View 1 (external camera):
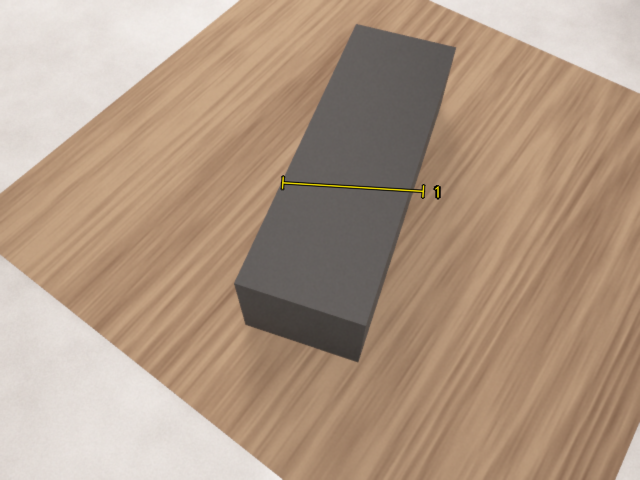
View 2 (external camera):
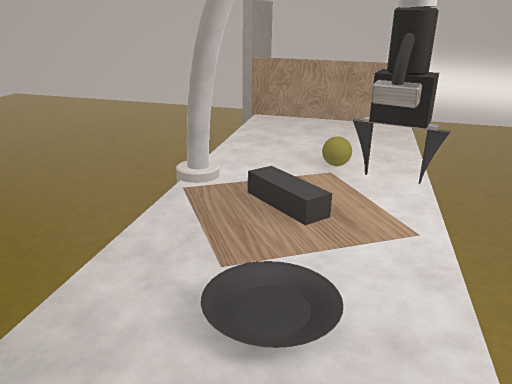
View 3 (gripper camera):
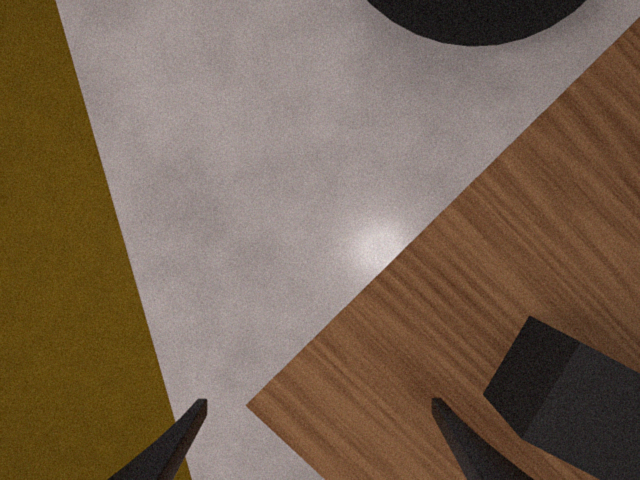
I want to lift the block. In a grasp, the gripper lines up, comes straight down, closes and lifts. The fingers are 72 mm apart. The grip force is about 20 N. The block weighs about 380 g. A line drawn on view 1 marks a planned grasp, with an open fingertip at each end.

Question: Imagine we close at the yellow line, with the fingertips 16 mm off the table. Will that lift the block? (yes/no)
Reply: yes
